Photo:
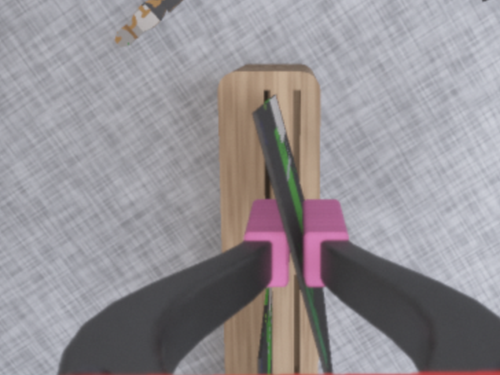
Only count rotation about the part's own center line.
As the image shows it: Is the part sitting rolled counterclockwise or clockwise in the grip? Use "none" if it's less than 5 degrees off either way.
Counterclockwise
